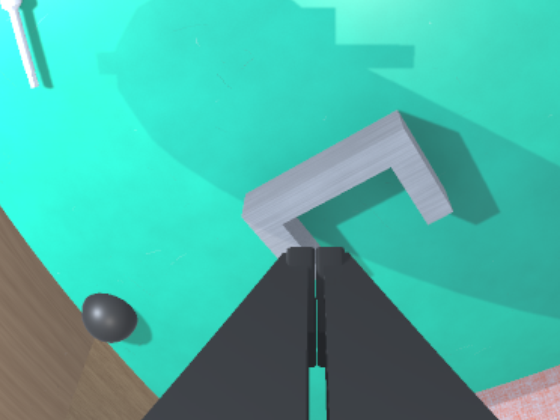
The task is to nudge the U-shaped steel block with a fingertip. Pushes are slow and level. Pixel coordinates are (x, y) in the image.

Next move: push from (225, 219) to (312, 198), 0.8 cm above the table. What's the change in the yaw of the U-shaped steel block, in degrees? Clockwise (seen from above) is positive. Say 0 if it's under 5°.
0
